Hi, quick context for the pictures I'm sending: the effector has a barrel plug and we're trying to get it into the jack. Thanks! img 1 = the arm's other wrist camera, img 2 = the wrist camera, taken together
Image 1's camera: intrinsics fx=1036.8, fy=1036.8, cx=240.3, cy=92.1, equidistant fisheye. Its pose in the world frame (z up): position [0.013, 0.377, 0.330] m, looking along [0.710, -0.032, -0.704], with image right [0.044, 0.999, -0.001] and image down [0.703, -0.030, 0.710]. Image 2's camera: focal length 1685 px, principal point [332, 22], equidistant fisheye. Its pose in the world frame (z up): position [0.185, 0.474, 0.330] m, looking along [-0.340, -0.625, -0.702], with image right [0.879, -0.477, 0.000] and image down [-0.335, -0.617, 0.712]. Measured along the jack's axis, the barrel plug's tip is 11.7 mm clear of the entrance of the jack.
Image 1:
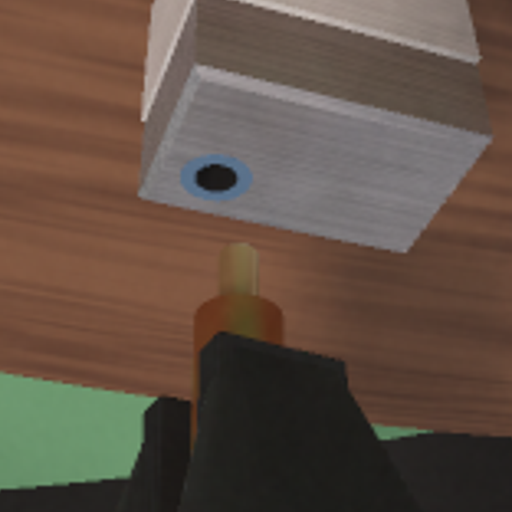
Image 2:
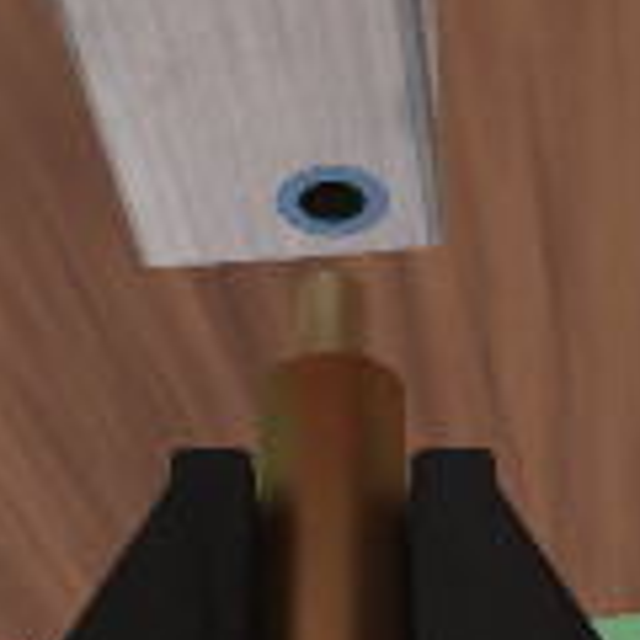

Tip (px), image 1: [238, 250]
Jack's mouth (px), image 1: [216, 178]
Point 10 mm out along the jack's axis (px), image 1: [214, 233]
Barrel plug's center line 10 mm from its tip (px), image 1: [238, 311]
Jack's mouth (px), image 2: [332, 201]
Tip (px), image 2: [332, 282]
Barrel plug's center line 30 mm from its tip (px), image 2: [332, 603]
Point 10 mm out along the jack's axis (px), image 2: [332, 290]
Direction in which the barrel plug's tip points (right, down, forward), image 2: [0.00, -0.71, 0.70]
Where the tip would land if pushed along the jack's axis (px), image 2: [332, 176]
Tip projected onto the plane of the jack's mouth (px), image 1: [239, 185]
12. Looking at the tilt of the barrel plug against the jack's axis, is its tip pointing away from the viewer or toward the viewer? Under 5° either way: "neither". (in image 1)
neither
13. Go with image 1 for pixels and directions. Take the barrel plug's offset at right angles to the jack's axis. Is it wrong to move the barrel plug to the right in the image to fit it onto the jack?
Yes
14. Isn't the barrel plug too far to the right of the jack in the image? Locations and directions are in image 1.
Yes
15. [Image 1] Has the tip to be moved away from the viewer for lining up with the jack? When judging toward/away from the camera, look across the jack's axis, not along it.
No
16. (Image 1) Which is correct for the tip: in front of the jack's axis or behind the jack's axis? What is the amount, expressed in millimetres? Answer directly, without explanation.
Behind, 1.6 mm
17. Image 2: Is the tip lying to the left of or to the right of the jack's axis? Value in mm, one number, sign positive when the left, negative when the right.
0.0
